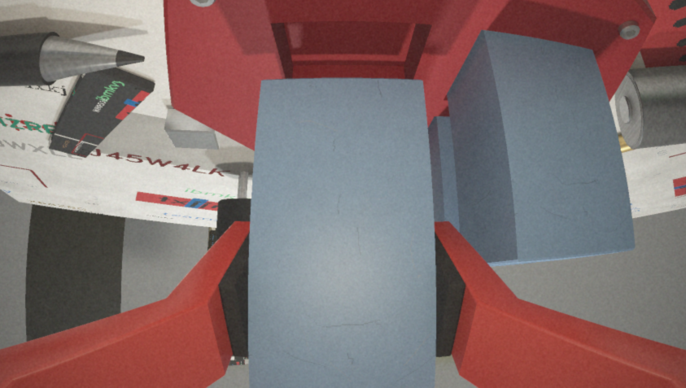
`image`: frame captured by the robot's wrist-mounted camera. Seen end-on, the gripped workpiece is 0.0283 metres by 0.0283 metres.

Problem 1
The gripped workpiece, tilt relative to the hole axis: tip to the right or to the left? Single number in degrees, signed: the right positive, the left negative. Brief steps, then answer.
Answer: Tip at x=342, y=112
50 mm back along its center line: x=342, y=362
If it were straight, that would be at x=342, y=362
The difference has a component of 0.0 px to the right
At about 5.32 px/mm, that's 0.0 / 5.32 = 0.0 mm
Its rear end leans asin(0.0 / 50) = 0° that way
=> 0
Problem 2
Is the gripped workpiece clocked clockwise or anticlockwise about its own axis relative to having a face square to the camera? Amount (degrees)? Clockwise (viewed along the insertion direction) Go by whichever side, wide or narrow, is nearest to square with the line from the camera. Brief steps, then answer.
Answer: Across its tip, its midline runs from x=275, y=113 to x=408, y=113
Square to the camera, that would run from x=275, y=113 to x=408, y=113
So it's rolled about 0°
=> 0°
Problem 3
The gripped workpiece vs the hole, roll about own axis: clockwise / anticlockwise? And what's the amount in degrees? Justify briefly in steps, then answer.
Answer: Across its tip, its midline runs from x=275, y=113 to x=408, y=113
Matched to the hole, that would run from x=275, y=113 to x=408, y=113
So it's rolled about 0°
=> 0°
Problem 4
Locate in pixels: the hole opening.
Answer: x=350, y=65
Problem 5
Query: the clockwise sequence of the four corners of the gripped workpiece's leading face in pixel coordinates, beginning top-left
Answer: x=261, y=78, x=422, y=78, x=398, y=138, x=285, y=138
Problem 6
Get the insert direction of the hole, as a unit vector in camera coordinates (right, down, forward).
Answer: [0.00, -0.97, 0.23]
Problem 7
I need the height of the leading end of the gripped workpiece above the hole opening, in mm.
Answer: 11.2
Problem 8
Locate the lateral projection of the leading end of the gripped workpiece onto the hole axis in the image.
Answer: x=350, y=110
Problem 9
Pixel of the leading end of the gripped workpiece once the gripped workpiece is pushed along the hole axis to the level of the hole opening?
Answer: x=342, y=67
